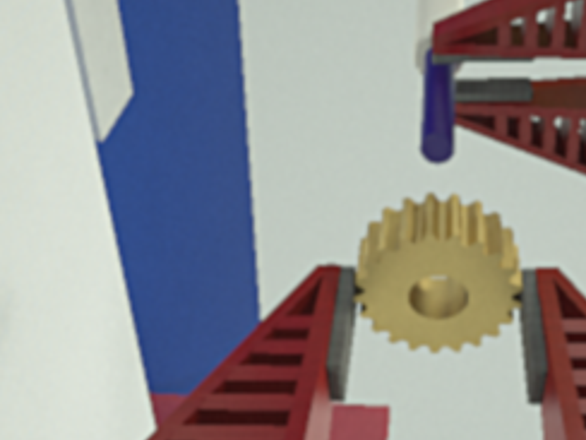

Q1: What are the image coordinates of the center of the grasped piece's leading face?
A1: (438, 256)

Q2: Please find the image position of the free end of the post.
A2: (437, 150)

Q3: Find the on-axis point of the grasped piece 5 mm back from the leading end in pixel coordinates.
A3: (438, 279)

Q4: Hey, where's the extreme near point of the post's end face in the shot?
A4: (437, 137)

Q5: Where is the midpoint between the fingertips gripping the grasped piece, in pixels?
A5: (438, 283)

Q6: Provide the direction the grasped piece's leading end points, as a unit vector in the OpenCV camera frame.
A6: [0.01, -0.71, 0.70]

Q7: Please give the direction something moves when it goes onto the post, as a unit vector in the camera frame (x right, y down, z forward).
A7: [0.01, -0.68, 0.73]

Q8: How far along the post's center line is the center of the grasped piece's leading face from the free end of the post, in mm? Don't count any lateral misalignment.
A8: 28.9 mm

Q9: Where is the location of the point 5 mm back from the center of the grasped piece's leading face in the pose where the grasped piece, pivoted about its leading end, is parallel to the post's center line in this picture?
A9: (438, 278)

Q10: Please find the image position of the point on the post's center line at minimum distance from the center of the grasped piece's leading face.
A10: (435, 254)

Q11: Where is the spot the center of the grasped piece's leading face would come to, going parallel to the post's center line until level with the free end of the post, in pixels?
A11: (440, 152)

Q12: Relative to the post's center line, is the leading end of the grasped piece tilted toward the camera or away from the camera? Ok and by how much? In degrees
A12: 2 degrees toward
